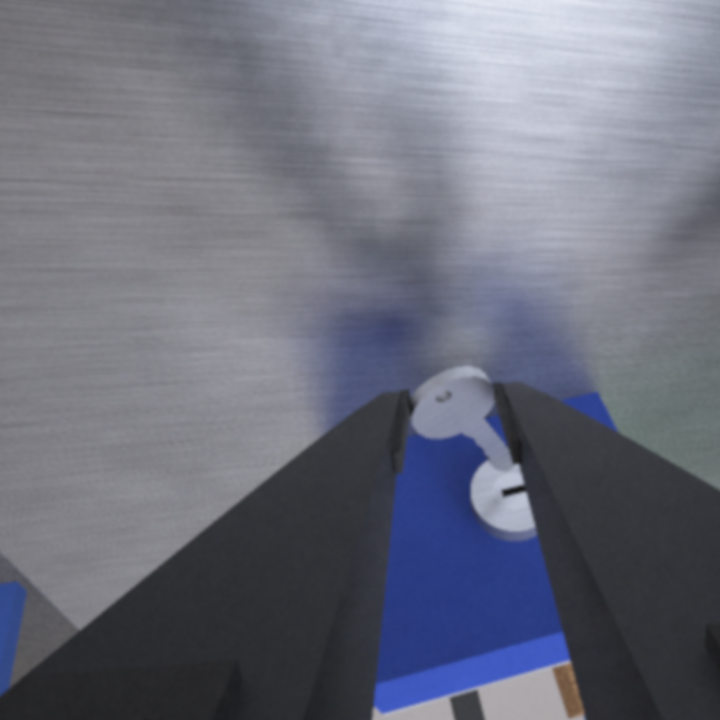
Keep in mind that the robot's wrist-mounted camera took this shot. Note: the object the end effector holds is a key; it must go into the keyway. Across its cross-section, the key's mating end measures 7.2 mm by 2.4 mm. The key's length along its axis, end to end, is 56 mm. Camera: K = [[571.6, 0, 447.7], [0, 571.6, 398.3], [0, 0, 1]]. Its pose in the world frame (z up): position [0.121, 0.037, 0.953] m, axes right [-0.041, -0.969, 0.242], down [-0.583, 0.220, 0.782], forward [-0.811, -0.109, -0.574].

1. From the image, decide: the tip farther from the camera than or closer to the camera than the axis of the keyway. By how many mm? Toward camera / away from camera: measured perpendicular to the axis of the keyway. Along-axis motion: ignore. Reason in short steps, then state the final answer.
Tip at [508, 467], keyway at [513, 490]
Gap along the axis ≈ 10.1 mm
Pushed straight in, it lands at [507, 482]
Its miss has a component of 8.2 px farther from the camera
Scale that way ≈ 2.76 px/mm
Offset = 8.2 / 2.76 = 3.0 mm
=> 3.0 mm farther

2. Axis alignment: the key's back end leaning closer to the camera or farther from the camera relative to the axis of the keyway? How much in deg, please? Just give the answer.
9° closer

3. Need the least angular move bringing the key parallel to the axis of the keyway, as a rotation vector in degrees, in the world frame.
[0, 1, -21]

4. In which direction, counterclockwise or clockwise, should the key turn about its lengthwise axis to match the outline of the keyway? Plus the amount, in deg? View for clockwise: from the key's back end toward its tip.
8° clockwise

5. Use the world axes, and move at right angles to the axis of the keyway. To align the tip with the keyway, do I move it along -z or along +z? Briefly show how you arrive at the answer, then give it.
Move right ≈ 2.2 mm, along [0.01, -0.93, 0.37]
Move farther from the camera ≈ -2.9 mm, along [0.00, -0.37, -0.93]
z: 2.2 × 0.37 + -2.9 × -0.93 = 3.5 mm
=> +z

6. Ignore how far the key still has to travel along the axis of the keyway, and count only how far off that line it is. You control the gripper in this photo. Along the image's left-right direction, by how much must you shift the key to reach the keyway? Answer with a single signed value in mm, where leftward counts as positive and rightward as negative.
-2.2 mm

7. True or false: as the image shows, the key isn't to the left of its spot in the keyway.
False

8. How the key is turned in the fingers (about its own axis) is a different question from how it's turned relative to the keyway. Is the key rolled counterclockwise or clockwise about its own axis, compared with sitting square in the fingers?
Counterclockwise

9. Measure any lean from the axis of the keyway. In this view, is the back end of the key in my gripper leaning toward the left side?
Yes

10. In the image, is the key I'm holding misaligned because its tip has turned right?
Yes

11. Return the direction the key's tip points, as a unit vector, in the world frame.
[-0.93, -0.38, -0.01]
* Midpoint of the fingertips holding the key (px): [451, 394]
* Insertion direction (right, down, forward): [0.05, 0.58, 0.81]
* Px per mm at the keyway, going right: 3.1
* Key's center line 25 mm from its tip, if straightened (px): [511, 423]
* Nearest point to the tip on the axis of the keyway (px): [514, 476]
